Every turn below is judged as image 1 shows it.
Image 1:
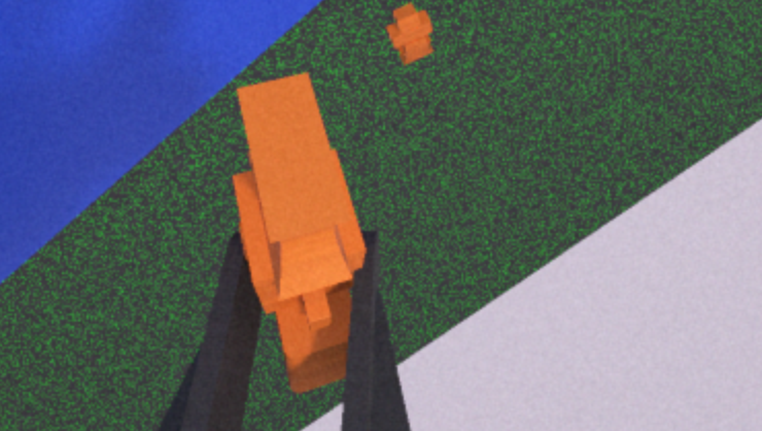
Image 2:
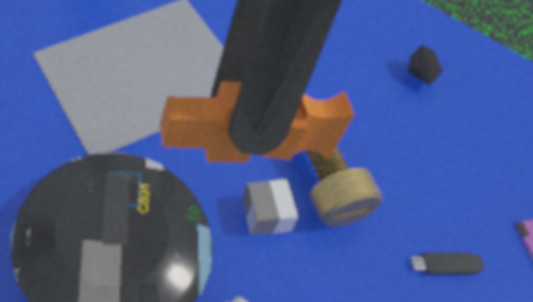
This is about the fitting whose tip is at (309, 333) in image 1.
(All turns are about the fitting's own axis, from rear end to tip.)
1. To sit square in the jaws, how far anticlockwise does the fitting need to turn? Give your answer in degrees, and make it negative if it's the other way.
-19
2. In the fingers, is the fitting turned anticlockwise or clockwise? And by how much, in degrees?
Anticlockwise, 19°
